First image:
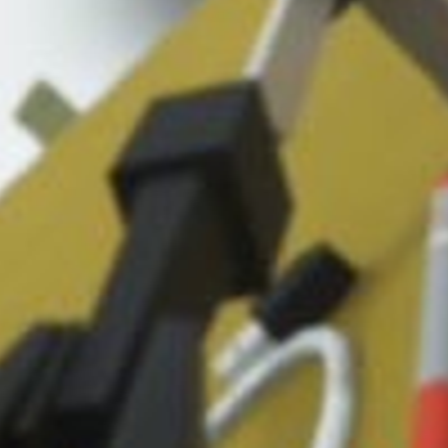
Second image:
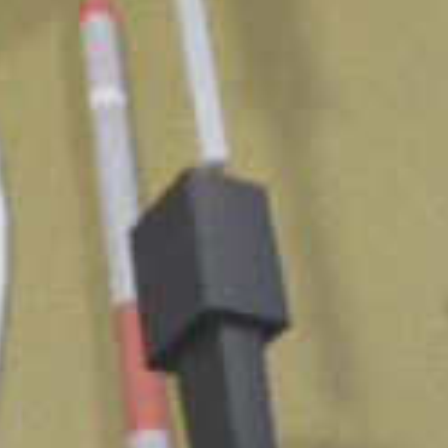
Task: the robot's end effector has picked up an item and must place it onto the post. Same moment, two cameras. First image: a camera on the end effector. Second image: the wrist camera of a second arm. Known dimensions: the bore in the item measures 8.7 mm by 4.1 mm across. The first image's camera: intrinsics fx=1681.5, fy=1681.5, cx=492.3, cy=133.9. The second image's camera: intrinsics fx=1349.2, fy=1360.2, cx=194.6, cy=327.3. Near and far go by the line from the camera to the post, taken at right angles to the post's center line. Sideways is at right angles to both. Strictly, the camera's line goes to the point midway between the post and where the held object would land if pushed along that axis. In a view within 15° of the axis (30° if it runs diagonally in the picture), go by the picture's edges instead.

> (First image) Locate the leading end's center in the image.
(223, 155)
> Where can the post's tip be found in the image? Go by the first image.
(260, 126)
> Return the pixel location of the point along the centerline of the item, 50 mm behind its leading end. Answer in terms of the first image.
(144, 335)
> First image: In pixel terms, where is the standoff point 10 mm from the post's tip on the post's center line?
(250, 154)
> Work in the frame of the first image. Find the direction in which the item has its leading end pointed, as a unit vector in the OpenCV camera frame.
[0.01, -0.36, 0.93]
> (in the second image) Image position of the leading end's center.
(195, 209)
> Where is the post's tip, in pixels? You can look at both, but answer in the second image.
(215, 179)
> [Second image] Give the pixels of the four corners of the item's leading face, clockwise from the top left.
(187, 163), (269, 185), (203, 251), (124, 233)
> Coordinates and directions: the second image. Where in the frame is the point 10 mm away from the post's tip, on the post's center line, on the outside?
(223, 231)
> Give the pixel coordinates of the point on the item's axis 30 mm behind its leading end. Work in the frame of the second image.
(221, 379)
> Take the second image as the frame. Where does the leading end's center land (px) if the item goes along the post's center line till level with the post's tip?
(190, 175)
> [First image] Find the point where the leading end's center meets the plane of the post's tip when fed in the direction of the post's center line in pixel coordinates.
(230, 136)
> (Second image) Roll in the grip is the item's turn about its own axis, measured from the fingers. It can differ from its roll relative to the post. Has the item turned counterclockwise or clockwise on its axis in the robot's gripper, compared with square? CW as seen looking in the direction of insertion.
Counterclockwise
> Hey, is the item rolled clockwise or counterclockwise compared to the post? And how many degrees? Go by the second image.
Clockwise, 29°
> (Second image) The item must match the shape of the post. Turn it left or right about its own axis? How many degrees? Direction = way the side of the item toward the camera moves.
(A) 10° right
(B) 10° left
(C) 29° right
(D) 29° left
D
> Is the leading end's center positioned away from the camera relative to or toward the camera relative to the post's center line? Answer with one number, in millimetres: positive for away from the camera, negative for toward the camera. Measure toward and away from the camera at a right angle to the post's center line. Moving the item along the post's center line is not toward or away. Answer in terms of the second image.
-2.1
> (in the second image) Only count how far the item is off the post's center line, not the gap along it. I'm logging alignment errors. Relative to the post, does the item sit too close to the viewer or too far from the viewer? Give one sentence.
It sits too close to the viewer.
